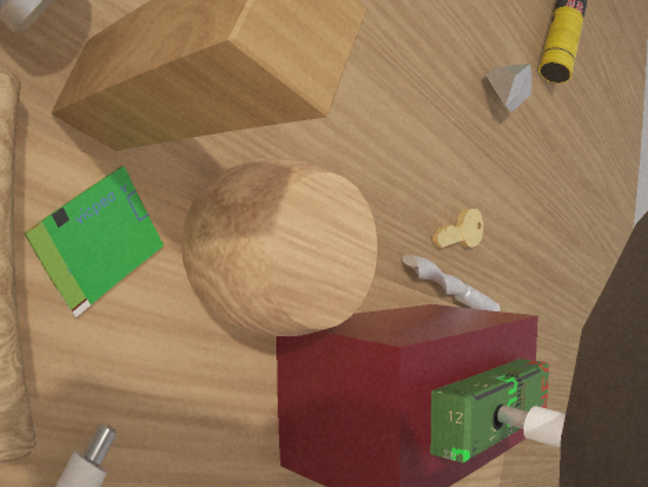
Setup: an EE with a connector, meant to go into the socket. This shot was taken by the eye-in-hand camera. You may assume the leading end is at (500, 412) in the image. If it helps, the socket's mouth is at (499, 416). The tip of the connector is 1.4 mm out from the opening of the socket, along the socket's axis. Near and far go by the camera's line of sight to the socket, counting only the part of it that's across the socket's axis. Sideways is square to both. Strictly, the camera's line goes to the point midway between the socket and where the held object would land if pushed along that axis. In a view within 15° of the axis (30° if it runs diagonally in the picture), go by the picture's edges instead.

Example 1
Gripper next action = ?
Tilt the connector's rear end 5 degrees toward the top of the picture, pivoting on its leading end. Shift the connector 1 mm toward the bottom of the picture and 3 mm to the far side. Then slide it straight in.
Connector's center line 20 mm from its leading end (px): (559, 429)
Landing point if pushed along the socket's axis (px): (496, 412)
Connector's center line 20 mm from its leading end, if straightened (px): (561, 423)
